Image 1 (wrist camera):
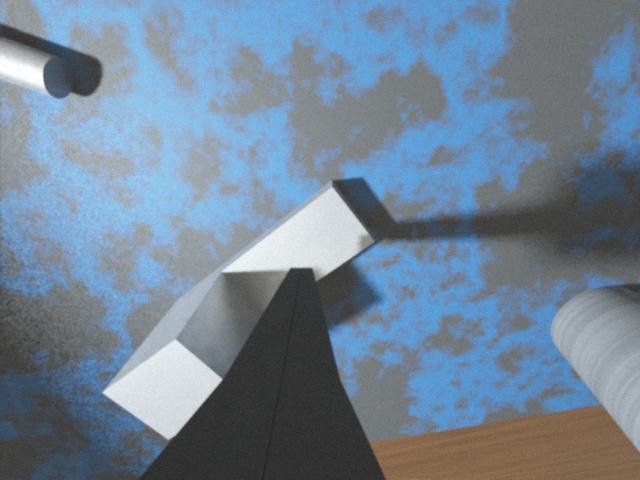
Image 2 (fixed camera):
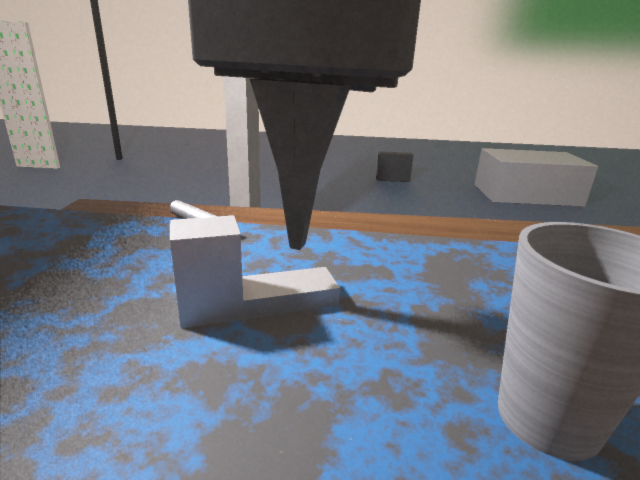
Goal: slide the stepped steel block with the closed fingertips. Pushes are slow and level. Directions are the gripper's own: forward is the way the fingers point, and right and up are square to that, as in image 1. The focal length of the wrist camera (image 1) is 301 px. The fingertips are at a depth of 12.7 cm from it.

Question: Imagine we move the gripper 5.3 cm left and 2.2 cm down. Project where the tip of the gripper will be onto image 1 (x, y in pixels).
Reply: (186, 319)

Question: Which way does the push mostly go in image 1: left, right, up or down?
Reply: left

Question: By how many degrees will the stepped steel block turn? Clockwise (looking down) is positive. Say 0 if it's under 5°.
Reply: -17
